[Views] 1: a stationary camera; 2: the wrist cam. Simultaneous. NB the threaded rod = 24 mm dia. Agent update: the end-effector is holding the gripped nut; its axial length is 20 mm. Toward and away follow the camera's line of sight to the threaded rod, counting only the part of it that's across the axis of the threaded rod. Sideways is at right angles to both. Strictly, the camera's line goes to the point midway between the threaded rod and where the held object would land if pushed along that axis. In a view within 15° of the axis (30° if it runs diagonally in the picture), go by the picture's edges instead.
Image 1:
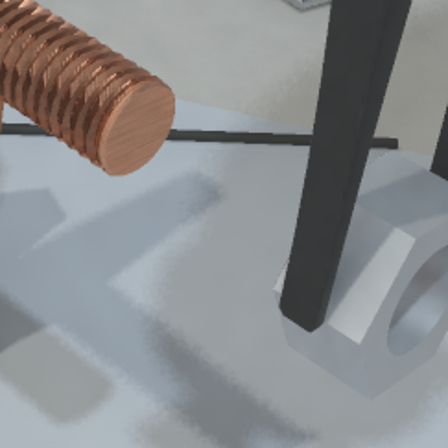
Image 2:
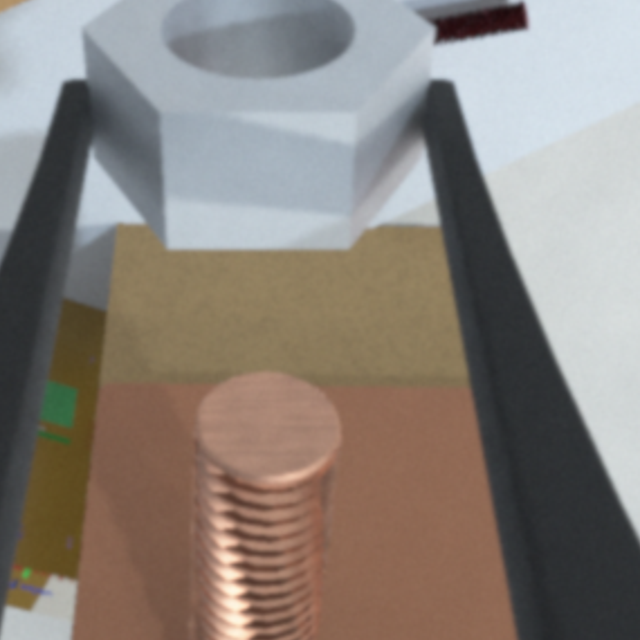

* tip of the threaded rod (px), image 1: (140, 130)
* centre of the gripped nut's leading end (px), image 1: (338, 247)
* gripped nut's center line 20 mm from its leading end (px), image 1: (423, 299)
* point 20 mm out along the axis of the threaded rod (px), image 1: (209, 176)
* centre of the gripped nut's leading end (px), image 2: (258, 159)
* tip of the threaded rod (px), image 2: (267, 421)
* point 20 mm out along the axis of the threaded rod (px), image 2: (274, 329)
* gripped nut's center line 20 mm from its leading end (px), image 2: (258, 30)
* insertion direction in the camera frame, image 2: [-0.04, 0.82, 0.57]
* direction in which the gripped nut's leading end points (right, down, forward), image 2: [0.00, 0.82, 0.57]
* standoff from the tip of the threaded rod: 51.1 mm
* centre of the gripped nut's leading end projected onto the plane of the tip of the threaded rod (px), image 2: (244, 420)
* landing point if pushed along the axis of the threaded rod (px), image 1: (152, 126)
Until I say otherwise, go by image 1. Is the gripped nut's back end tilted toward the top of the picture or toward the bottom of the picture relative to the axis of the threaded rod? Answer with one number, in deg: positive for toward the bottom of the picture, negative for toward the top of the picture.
-1.5
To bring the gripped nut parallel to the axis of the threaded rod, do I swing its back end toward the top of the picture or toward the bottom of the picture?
down
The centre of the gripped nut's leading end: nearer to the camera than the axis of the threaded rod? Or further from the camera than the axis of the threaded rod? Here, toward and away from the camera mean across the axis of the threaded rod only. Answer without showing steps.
further
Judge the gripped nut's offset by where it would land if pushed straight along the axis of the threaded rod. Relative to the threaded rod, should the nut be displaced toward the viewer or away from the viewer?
Toward the viewer
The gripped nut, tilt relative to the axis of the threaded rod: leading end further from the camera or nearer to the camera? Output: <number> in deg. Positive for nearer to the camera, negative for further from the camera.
+2.0
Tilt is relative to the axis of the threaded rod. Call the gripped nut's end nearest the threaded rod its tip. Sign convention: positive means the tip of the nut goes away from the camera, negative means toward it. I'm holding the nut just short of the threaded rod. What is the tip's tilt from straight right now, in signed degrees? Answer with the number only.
-2.0
